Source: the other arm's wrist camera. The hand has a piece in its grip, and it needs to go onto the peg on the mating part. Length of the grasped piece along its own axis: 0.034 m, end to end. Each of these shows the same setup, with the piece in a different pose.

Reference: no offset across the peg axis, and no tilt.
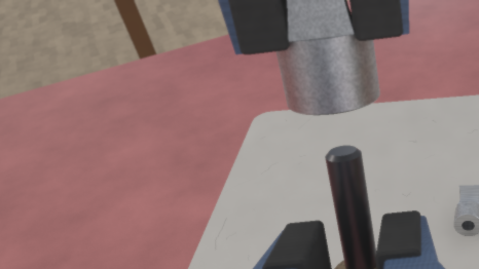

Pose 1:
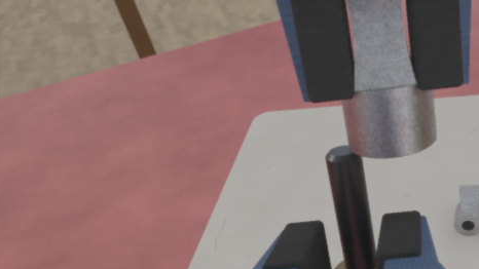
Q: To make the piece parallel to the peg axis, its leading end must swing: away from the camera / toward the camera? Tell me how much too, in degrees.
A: 0°

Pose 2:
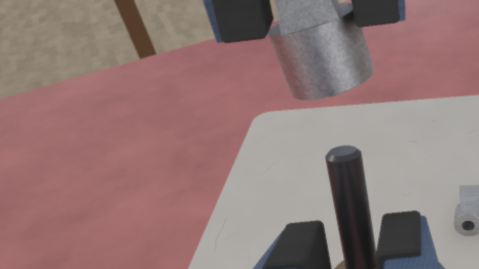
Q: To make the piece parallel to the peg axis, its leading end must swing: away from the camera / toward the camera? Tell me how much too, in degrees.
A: Toward, 1°

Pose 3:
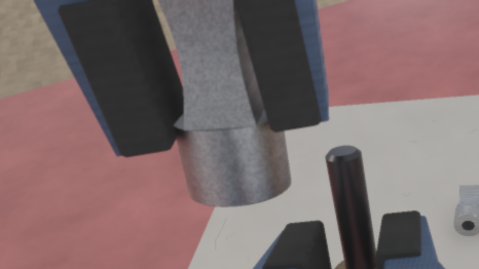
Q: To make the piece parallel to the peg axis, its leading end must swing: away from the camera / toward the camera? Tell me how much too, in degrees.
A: Away, 2°

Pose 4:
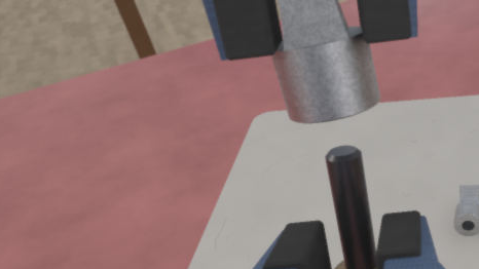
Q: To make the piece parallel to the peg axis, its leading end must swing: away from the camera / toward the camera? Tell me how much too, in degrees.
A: Away, 3°

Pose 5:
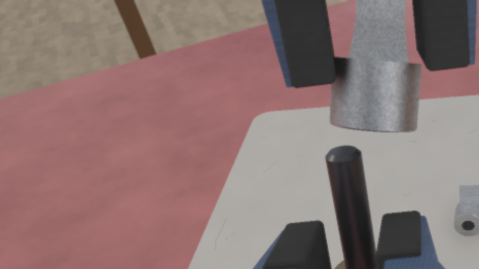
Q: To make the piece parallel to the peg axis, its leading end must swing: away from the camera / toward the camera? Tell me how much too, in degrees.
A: Away, 12°

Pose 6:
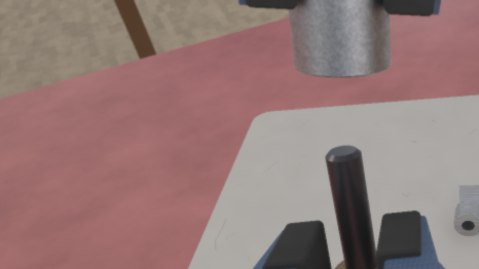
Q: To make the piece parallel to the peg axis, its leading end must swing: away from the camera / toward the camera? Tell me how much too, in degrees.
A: Away, 1°
